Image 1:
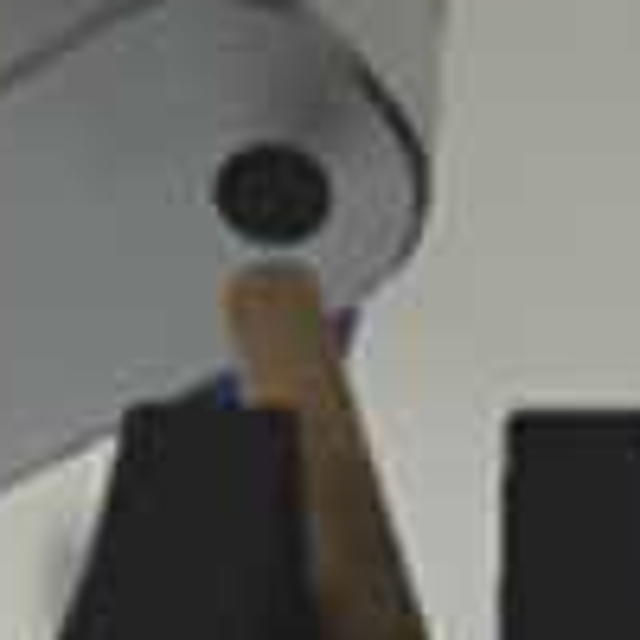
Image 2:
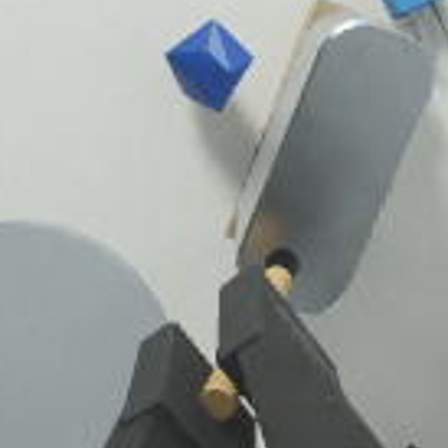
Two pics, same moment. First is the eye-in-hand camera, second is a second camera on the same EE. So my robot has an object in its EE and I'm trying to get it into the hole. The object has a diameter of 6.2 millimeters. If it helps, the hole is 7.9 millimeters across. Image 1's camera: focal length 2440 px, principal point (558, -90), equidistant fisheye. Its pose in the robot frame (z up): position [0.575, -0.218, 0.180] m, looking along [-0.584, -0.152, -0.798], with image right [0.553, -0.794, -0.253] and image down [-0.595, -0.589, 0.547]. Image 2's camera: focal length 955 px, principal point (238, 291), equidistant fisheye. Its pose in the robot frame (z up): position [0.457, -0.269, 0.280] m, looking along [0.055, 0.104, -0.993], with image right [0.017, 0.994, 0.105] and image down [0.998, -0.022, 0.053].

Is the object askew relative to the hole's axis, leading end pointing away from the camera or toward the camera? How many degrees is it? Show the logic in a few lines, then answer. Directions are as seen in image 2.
Leading end at (277, 280)
30 mm back along its center line: (244, 348)
If it were straight, that would be at (283, 333)
The difference has a component of 12.2 px away from the camera
At about 5.06 px/mm, that's 12.2 / 5.06 = 2.4 mm
Its rear end leans asin(2.4 / 30) = 5° that way, so its leading end points toward the camera
So: toward, 5 deg
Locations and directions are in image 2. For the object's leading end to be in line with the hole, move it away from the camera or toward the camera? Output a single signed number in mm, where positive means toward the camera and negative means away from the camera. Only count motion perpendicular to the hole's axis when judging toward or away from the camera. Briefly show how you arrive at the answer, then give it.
Image 2: leading end at (277, 280), hole at (281, 266)
Image 1: leading end at (272, 300), hole at (273, 195)
Let g be the gap along the axis, d the offset away from image 2's camera, and s the offset to the right in image 2
s ≈ -1.3 mm
In image 2 it looks 2.9 mm out along the axis: 0.31 g + 0.95 d + 0.01 s = 2.9
In image 1 it looks 6.3 mm out along the axis: 0.53 g - 0.81 d - 0.24 s = 6.3
Solving: g = 10.7 mm, d = -0.4 mm
So: -0.4
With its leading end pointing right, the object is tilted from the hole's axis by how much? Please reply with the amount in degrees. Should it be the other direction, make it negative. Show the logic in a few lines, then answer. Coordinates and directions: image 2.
Leading end at (277, 280)
30 mm back along its center line: (244, 348)
If it were straight, that would be at (283, 333)
The difference has a component of 40.6 px left
At about 5.48 px/mm, that's 40.6 / 5.48 = 7.4 mm
Its rear end leans asin(7.4 / 30) = 14° that way, so its leading end points right
So: 14
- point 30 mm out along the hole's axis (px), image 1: (218, 484)
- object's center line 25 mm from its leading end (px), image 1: (349, 574)
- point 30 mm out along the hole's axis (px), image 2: (288, 314)
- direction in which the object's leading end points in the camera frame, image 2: [0.24, -0.43, 0.87]
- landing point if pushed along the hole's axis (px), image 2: (275, 264)
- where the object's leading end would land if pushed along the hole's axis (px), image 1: (288, 209)
